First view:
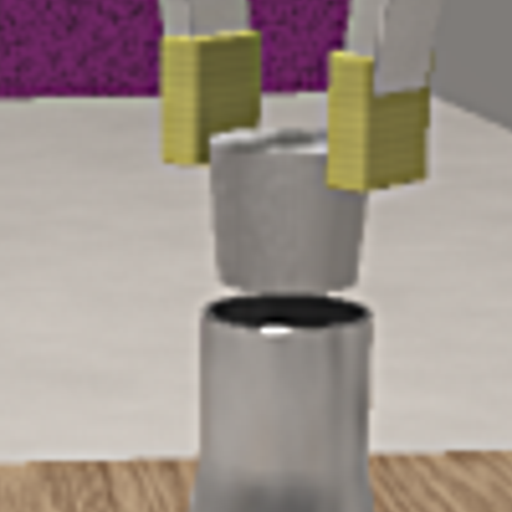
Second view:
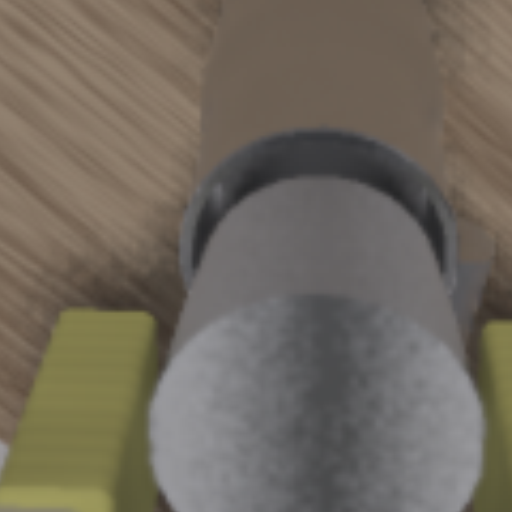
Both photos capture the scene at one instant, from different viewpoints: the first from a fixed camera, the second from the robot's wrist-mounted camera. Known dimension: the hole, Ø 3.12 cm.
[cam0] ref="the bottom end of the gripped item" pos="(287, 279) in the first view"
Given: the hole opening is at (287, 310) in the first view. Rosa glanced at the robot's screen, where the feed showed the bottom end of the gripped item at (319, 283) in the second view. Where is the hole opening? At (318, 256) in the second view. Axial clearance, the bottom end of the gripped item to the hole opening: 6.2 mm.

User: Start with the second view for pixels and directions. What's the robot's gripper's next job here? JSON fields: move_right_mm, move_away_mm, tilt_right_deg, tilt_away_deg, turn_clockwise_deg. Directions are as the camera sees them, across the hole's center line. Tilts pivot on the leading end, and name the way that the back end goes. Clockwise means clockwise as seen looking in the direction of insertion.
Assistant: {"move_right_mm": -0.1, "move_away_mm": 0.2, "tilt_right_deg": 0, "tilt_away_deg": 0, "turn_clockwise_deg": 0}
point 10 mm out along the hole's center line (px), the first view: (288, 261)
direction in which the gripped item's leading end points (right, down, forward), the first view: [-0.01, 0.95, 0.31]
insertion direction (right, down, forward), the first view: [-0.01, 0.95, 0.31]
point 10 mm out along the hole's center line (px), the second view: (317, 303)
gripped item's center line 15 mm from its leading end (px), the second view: (317, 361)
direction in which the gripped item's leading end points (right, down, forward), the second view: [0.03, -0.29, 0.96]
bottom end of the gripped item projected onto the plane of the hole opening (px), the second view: (319, 254)
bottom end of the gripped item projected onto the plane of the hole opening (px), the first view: (286, 310)
